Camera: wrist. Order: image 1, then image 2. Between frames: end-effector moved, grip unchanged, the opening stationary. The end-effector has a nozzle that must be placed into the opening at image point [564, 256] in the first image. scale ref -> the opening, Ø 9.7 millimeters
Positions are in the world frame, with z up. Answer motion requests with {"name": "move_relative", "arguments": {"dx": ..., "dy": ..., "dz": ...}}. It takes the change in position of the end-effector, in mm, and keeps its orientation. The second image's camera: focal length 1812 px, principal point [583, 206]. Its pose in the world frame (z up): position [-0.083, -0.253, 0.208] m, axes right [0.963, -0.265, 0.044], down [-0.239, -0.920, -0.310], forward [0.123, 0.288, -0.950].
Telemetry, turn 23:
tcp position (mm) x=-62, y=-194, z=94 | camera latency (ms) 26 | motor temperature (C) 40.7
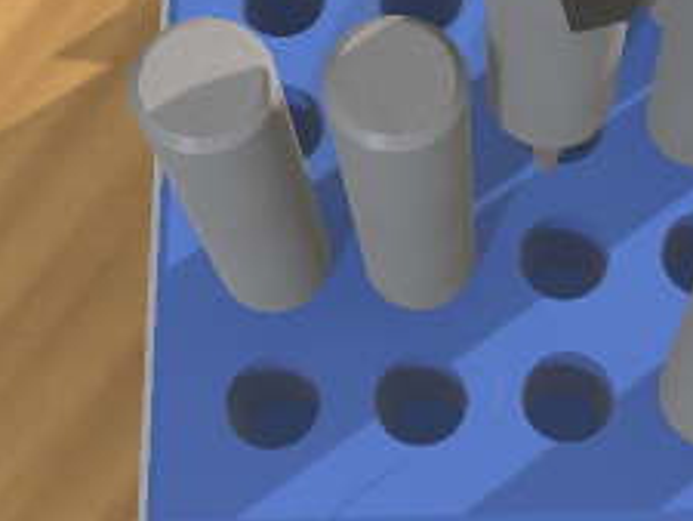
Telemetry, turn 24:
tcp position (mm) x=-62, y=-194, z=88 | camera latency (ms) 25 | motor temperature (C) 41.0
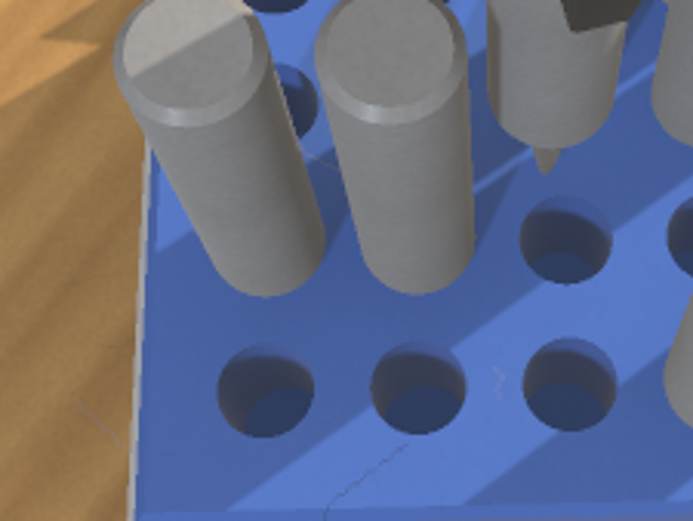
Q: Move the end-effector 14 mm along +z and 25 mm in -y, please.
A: {"name": "move_relative", "arguments": {"dx": 0, "dy": -25, "dz": 14}}
